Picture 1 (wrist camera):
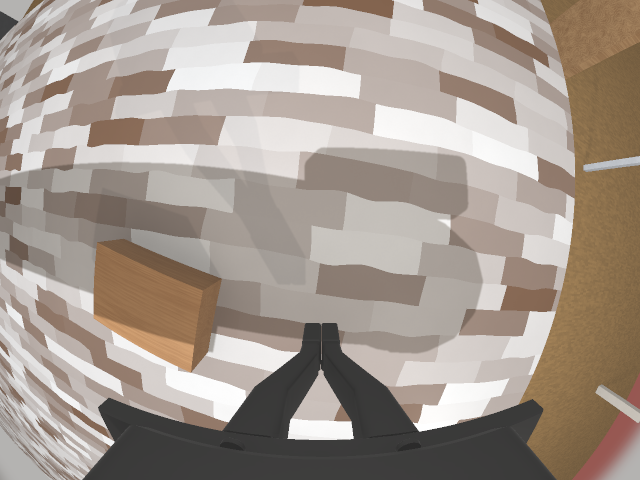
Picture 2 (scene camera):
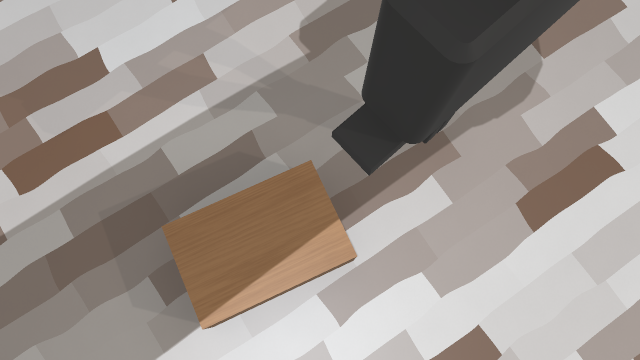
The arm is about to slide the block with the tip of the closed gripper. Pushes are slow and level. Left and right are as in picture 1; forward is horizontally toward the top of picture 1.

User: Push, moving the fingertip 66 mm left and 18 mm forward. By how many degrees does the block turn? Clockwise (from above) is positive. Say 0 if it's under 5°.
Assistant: -14

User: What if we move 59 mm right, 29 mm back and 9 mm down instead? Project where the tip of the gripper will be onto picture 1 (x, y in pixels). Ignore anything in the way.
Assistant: (428, 370)
